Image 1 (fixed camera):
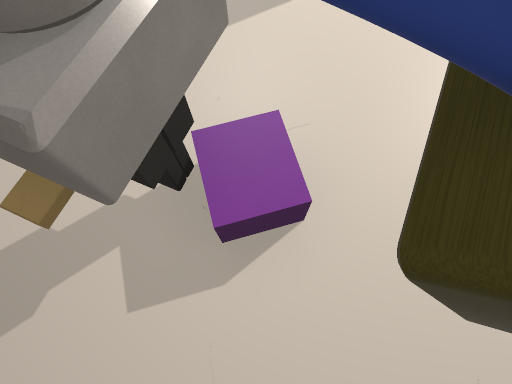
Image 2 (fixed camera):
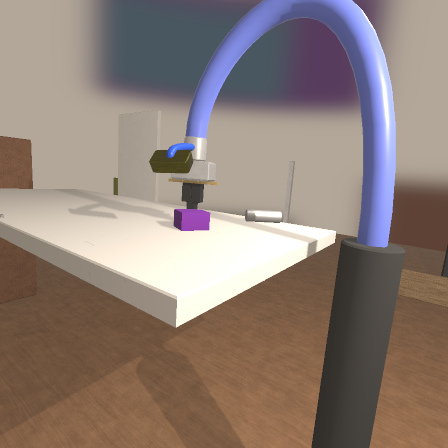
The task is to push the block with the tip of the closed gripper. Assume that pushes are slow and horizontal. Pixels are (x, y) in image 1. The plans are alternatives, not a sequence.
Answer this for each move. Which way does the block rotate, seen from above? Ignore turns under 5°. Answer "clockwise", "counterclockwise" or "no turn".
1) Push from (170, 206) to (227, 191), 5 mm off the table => no turn
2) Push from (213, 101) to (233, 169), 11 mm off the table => counterclockwise
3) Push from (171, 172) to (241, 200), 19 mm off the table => counterclockwise
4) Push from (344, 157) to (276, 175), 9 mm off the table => no turn
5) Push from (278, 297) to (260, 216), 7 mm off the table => no turn
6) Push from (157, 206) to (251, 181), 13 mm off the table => no turn
